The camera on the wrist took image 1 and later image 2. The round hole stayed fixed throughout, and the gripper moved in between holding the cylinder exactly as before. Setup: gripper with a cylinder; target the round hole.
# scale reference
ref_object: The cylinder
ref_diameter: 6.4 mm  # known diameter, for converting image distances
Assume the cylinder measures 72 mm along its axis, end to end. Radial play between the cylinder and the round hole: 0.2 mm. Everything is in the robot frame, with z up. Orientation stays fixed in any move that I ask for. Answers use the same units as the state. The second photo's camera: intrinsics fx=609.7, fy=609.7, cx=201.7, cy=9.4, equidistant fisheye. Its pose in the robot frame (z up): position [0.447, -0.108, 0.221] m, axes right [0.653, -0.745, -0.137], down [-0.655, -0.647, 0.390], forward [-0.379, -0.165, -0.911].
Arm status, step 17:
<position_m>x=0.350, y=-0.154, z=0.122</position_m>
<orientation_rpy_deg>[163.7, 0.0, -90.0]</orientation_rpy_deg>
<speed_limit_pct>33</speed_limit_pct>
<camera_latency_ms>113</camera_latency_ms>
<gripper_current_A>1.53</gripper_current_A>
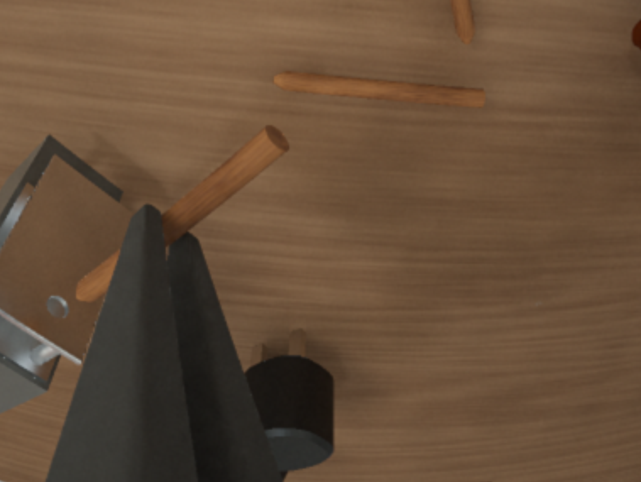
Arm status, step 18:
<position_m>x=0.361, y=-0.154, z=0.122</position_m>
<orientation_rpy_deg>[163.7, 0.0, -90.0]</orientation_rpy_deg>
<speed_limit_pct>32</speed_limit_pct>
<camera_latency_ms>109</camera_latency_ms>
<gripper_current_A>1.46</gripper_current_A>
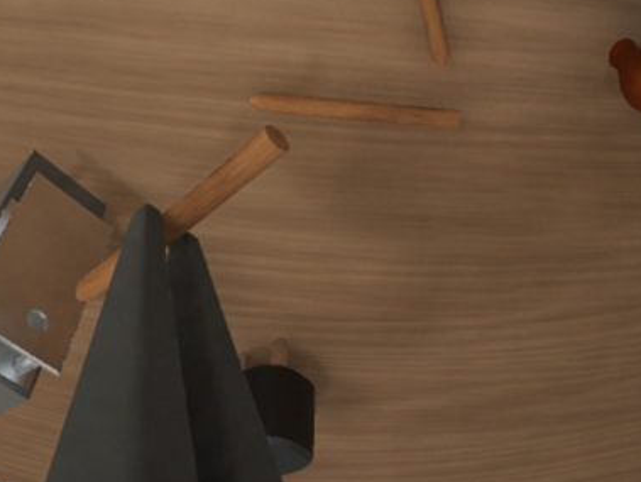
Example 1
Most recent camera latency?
109 ms

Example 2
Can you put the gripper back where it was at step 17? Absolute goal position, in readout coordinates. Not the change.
x=0.350, y=-0.154, z=0.122
